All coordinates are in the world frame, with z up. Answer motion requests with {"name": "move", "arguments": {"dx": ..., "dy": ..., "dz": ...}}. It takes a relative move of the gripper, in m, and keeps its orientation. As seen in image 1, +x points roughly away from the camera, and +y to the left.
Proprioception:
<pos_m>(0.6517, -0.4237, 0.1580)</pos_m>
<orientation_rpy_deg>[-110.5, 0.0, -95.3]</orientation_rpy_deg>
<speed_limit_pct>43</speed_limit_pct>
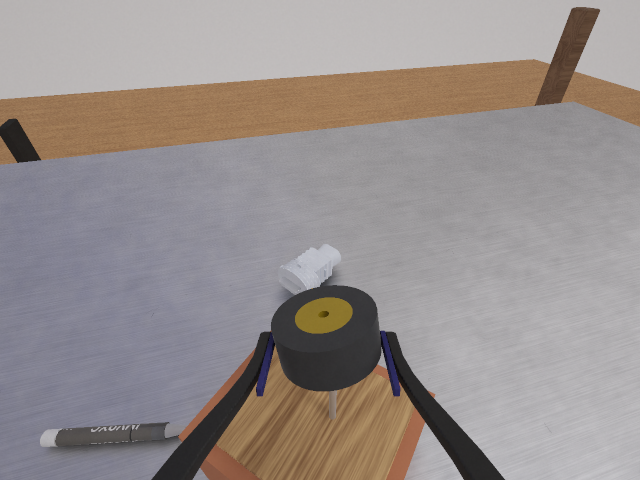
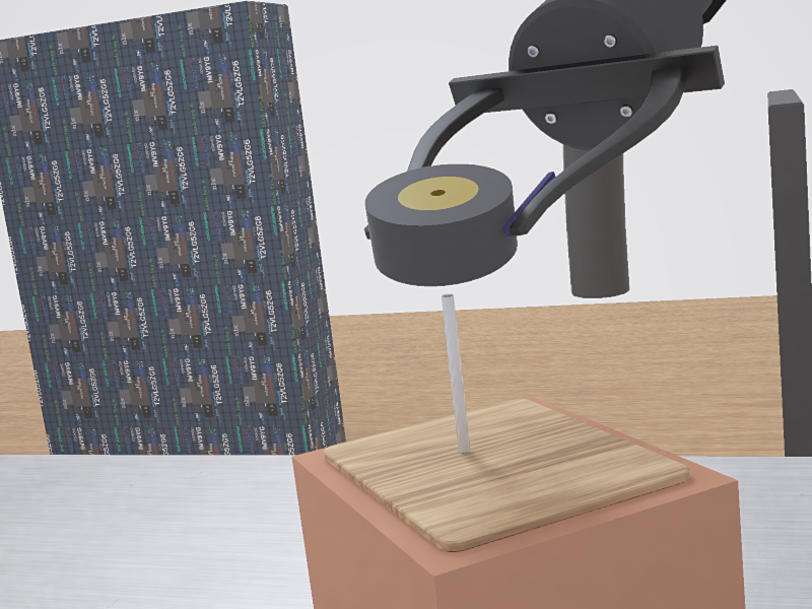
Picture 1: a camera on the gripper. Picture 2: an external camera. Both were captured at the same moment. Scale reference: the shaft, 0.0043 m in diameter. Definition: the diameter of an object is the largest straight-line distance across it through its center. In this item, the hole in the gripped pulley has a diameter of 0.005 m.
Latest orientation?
[-110.5, 0.0, -95.3]
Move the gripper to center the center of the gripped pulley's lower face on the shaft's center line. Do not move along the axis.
{"name": "move", "arguments": {"dx": -0.0002, "dy": -0.0013, "dz": 0.0000}}
